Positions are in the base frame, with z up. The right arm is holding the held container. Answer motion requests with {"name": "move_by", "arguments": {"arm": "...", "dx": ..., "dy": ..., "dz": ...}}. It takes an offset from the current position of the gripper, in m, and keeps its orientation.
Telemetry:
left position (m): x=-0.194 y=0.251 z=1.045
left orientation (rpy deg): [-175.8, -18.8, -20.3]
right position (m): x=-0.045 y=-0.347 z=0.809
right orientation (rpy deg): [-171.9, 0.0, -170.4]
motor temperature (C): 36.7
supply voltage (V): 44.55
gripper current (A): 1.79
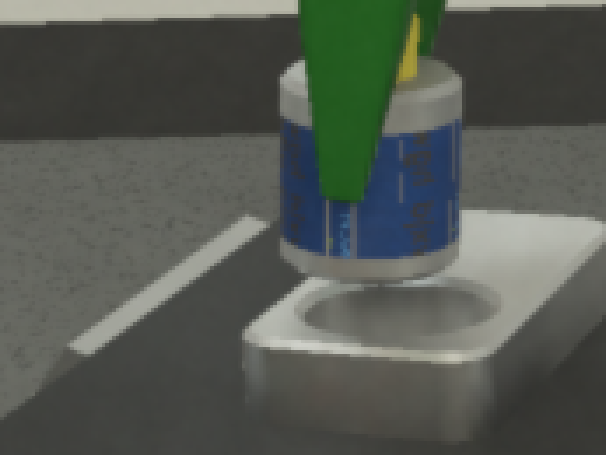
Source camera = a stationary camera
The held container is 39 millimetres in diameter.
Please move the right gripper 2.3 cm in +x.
{"name": "move_by", "arguments": {"arm": "right", "dx": 0.023, "dy": 0.000, "dz": 0.000}}
